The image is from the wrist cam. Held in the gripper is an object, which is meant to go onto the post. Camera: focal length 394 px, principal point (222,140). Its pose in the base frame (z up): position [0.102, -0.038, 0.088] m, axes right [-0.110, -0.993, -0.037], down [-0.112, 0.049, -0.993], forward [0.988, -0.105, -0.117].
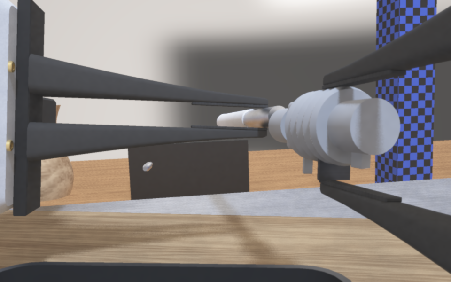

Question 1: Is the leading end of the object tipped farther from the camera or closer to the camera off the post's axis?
Closer
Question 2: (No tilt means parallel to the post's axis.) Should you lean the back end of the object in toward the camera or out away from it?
toward
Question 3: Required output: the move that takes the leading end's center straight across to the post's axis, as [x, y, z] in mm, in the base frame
[0.3, 0.2, 4.3]
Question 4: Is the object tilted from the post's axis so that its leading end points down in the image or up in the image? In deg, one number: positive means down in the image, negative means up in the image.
-1.0
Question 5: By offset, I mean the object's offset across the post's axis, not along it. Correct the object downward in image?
No
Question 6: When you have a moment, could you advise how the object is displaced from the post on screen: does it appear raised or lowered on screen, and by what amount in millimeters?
Lowered, 4 mm
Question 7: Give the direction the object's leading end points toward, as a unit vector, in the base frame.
[0.99, 0.14, -0.06]
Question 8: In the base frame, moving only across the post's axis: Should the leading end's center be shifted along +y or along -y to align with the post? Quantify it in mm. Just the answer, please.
0 mm
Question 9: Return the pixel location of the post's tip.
(278,116)
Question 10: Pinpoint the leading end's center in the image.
(284,125)
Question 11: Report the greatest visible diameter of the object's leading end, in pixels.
34
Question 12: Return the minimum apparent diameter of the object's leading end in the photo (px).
31
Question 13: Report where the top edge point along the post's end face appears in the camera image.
(278,105)
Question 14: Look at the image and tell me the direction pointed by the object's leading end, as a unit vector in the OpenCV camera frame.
[-0.24, -0.04, 0.97]
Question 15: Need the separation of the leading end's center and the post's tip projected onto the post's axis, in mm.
6
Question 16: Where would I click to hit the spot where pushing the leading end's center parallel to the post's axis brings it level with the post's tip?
(279,125)
